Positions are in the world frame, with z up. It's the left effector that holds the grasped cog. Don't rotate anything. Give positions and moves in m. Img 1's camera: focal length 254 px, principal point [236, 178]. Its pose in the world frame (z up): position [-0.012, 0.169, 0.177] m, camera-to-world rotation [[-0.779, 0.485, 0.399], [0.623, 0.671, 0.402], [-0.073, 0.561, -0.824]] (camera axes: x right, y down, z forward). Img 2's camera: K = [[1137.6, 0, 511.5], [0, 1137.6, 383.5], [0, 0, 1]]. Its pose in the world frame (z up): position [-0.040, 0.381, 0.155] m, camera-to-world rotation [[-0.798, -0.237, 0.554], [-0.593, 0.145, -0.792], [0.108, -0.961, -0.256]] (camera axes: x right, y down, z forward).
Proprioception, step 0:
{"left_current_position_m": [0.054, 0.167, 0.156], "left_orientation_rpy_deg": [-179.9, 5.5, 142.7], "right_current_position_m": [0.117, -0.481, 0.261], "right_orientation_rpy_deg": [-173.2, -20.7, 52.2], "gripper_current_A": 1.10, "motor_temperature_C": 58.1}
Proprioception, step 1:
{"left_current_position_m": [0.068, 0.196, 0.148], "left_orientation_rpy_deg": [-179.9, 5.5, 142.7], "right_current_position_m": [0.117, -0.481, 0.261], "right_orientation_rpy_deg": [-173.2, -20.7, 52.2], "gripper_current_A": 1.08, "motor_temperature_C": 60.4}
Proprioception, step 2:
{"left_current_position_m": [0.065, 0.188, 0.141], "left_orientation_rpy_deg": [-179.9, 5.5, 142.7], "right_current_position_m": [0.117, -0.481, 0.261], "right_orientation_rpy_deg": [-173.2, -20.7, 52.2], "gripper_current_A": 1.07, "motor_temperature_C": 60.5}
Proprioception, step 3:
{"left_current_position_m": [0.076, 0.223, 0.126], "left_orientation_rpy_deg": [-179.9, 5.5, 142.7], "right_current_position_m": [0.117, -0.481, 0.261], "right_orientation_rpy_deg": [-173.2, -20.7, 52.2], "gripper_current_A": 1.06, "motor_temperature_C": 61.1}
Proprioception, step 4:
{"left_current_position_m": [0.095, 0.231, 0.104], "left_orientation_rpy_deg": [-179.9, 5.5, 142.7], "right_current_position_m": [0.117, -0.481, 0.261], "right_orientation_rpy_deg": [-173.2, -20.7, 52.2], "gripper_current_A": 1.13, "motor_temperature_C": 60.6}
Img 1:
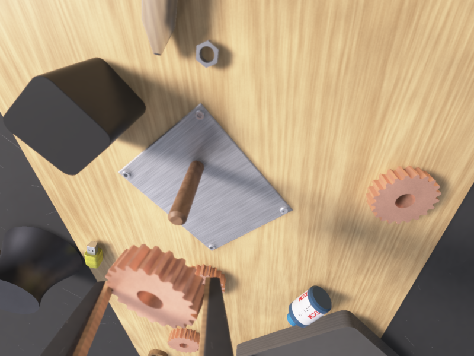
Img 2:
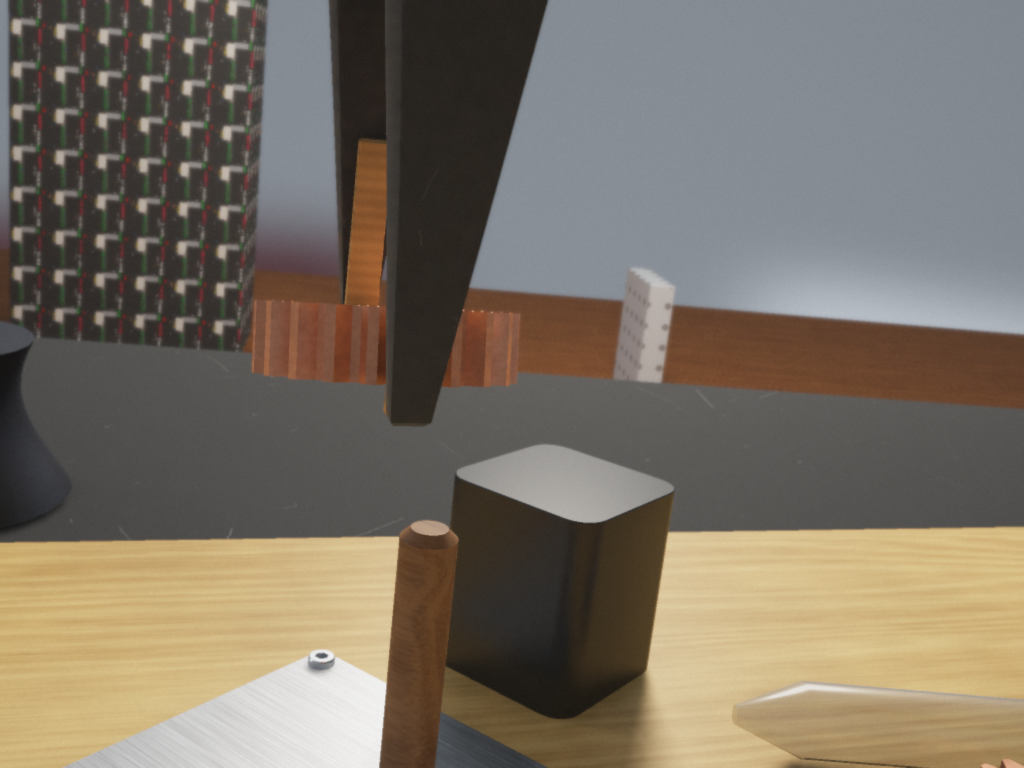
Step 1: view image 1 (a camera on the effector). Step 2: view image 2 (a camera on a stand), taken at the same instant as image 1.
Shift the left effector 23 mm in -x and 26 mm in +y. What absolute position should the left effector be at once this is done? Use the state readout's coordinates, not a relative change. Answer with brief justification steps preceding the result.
Now at [0.095, 0.231, 0.104]
Move by [-0.023, 0.026, 0.000]
x: 0.095 - 0.023 = 0.072
y: 0.231 + 0.026 = 0.257
z: 0.104 + 0.000 = 0.104
So: [0.072, 0.257, 0.104]
